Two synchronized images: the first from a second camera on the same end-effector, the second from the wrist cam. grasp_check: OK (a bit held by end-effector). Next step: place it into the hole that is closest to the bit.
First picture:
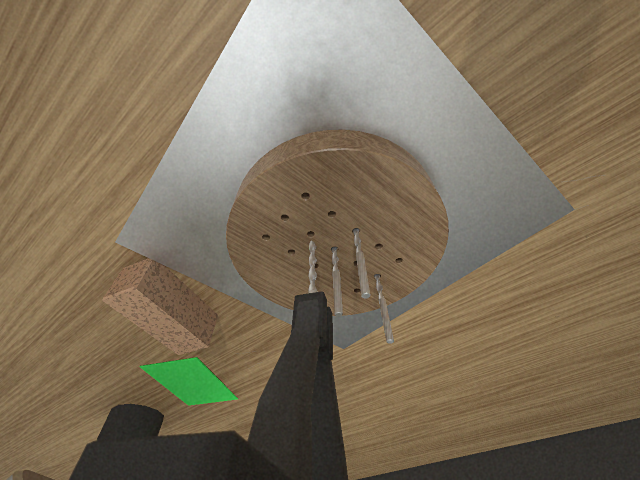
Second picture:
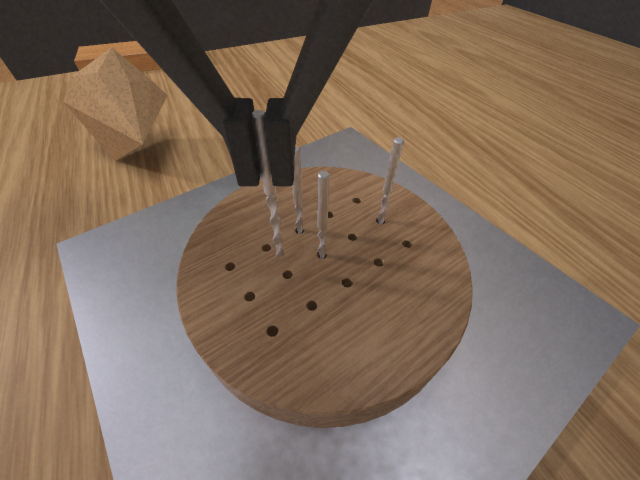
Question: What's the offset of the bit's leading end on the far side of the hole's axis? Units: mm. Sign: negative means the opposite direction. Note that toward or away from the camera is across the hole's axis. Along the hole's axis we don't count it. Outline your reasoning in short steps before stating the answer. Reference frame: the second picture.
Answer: The second picture: leading end at [279, 255], hole at [287, 274]
The first picture: leading end at [312, 243], hole at [310, 234]
Let g be the gap along the axis, d the offset away from the second picture's camera, and s the offset to the right in the second picture
s ≈ -2.1 mm
In the second picture it looks 7.6 mm out along the axis: 0.56 g + 0.83 d + 0.01 s = 7.6
In the first picture it looks 4.4 mm out along the axis: 0.64 g - 0.34 d + 0.69 s = 4.4
Solving: g = 10.3 mm, d = 2.2 mm
=> 2.2
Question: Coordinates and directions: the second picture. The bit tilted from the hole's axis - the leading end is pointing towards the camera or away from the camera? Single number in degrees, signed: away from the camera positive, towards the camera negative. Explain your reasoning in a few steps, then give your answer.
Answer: Leading end at [279, 255]
50 mm back along its center line: [262, 141]
If it were straight, that would be at [264, 143]
The difference has a component of 2.0 px away from the camera
At about 2.09 px/mm, that's 2.0 / 2.09 = 1.0 mm
Its back end leans asin(1.0 / 50) = 1° that way, so its leading end points towards the camera
=> -1
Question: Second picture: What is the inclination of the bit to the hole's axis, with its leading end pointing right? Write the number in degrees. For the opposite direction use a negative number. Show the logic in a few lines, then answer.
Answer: Leading end at [279, 255]
50 mm back along its center line: [262, 141]
If it were straight, that would be at [264, 143]
The difference has a component of 1.2 px left
At about 3.74 px/mm, that's 1.2 / 3.74 = 0.3 mm
Its back end leans asin(0.3 / 50) = 0° that way
=> 0
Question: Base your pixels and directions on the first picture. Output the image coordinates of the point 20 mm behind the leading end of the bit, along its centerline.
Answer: [312, 271]
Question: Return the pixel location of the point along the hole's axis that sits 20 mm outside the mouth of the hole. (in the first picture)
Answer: [310, 260]
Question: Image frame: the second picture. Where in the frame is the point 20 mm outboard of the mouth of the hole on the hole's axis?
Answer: [284, 243]
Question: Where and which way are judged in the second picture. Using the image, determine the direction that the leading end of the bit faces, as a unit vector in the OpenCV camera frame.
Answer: [0.00, 0.67, 0.74]
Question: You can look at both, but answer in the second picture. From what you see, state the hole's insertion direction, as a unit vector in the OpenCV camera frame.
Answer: [-0.01, 0.66, 0.75]
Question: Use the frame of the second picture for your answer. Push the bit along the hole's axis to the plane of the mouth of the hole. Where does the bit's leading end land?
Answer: [282, 270]
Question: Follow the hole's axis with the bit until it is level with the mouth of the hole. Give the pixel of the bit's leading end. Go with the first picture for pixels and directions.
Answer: [313, 230]
